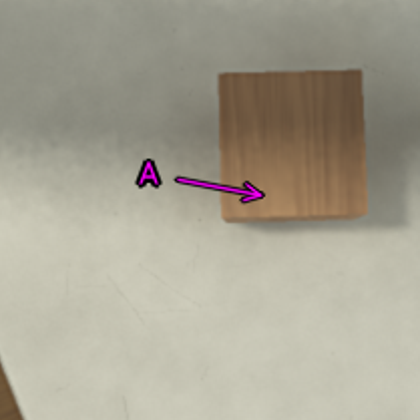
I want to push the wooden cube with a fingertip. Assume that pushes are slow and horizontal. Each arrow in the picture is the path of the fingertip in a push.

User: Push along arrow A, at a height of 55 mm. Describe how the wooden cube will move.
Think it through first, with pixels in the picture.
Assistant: The push goes from [177, 179] to [260, 195].
In the picture, it goes mostly right.
The center of mass is at [290, 151]. Projected to the push's height, it's at [291, 144].
The push's line passes below the center of mass.
Pushing right, below the center of mass, turns it counterclockwise.
Answer: It slides, and turns counterclockwise by about 20° (seen from above).
